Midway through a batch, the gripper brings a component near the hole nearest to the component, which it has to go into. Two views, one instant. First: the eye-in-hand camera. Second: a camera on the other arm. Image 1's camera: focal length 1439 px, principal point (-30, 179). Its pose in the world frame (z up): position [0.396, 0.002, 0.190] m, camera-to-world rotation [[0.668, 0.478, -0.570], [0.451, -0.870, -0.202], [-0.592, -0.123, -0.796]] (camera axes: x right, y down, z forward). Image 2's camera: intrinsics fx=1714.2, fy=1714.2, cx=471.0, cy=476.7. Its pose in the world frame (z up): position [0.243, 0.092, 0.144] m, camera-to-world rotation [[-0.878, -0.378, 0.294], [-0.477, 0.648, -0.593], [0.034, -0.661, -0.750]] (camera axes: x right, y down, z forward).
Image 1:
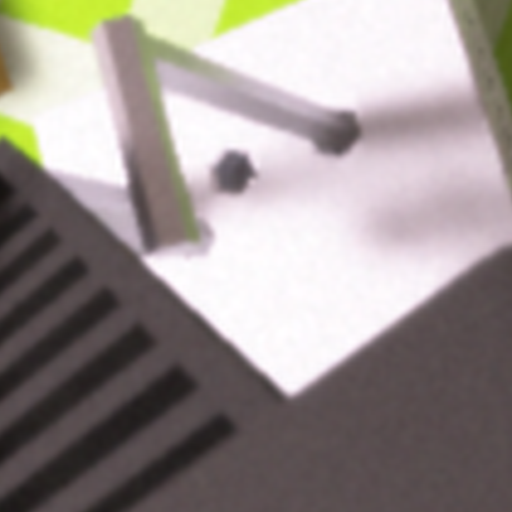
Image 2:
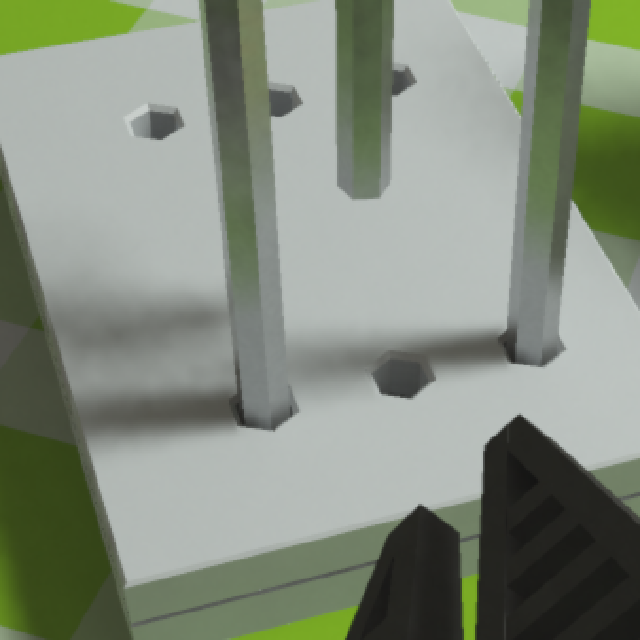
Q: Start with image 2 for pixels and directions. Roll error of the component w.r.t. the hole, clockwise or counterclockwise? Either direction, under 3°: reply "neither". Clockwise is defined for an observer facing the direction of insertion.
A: counterclockwise
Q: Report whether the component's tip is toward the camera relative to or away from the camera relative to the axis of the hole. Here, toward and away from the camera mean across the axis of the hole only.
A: away
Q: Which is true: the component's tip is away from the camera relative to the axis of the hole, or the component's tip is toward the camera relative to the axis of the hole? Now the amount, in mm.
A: 11 mm away
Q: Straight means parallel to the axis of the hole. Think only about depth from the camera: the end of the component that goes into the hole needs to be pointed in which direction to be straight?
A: Away from the camera
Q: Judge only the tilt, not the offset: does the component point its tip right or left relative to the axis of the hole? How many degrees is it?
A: 1° left
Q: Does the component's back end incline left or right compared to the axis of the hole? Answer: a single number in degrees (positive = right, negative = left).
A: +1
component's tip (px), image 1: (198, 239)
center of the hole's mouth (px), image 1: (232, 170)
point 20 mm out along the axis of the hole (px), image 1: (161, 149)
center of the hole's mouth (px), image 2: (400, 374)
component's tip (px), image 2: (363, 187)
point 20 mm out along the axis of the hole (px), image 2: (400, 231)
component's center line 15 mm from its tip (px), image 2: (364, 62)
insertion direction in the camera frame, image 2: [-0.03, 0.66, 0.75]
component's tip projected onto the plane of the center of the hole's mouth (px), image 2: (365, 303)
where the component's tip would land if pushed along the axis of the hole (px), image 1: (256, 250)
